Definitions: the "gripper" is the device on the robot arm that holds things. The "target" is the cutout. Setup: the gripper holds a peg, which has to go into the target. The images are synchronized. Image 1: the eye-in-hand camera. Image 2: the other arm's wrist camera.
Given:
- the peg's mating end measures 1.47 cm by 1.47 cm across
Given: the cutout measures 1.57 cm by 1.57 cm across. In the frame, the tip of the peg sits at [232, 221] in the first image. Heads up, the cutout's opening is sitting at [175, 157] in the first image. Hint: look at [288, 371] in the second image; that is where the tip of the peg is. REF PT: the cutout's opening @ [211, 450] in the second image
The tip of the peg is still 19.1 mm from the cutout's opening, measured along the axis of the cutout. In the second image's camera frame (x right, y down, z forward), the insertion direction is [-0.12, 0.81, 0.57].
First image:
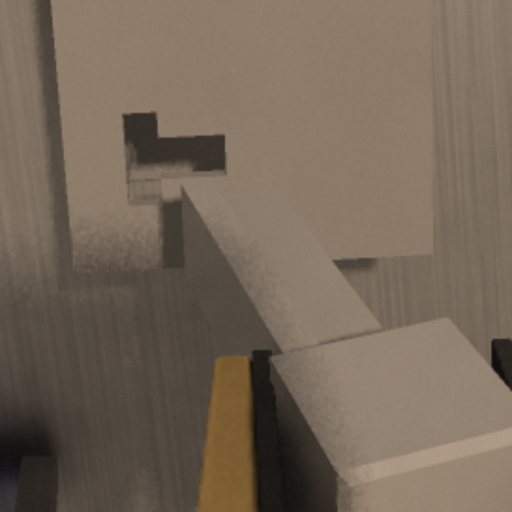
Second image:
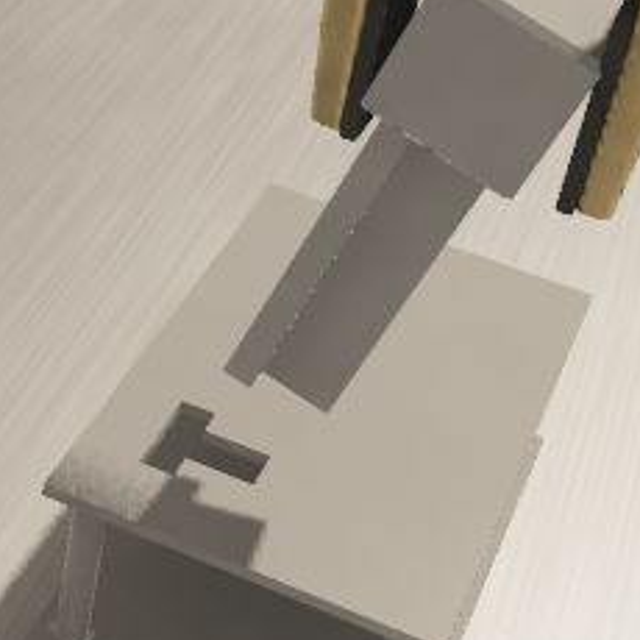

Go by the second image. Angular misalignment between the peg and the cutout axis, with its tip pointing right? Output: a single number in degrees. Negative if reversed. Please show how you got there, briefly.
Tip at [288, 371]
50 mm back along its center line: [470, 97]
If it were straight, that would be at [362, 48]
The difference has a component of 115.5 px right
At about 8.5 px/mm, that's 115.5 / 8.5 = 13.6 mm
Its rear end leans asin(13.6 / 50) = 16° that way, so its tip points left
=> -16

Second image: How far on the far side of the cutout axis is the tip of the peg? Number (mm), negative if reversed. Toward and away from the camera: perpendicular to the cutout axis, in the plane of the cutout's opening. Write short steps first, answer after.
The second image: tip at [288, 371], cutout at [211, 450]
The first image: tip at [232, 221], cutout at [175, 157]
Let g be the gap along the axis, d the offset away from the second image's camera, and s the offset to the right in the second image
s ≈ 8.1 mm
In the second image it looks 12.4 mm out along the axis: 0.76 g + 0.65 d - 0.01 s = 12.4
In the first image it looks 8.5 mm out along the axis: 0.44 g - 0.85 d - 0.3 s = 8.5
Solving: g = 19.0 mm, d = -3.0 mm
=> -3.0

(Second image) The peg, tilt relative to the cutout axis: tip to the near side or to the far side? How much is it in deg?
far side, 3°
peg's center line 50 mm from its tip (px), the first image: [371, 435]
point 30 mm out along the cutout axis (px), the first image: [170, 258]
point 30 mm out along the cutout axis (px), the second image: [246, 281]
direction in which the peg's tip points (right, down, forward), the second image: [-0.37, 0.69, 0.62]
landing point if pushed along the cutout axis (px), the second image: [264, 476]
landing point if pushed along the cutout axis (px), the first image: [230, 161]
